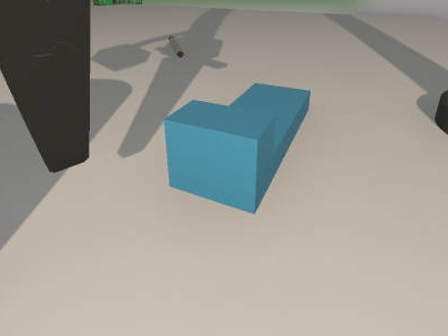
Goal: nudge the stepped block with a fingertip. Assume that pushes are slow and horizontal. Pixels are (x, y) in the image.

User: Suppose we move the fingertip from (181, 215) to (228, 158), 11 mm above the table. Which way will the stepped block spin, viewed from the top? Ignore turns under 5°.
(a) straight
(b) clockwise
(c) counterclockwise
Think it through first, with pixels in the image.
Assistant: In the image, it goes mostly up.
The center of mass is at (248, 130).
The push's line passes through the center of mass.
Pushing up, through the center of mass, slides it with almost no turn.
Answer: a
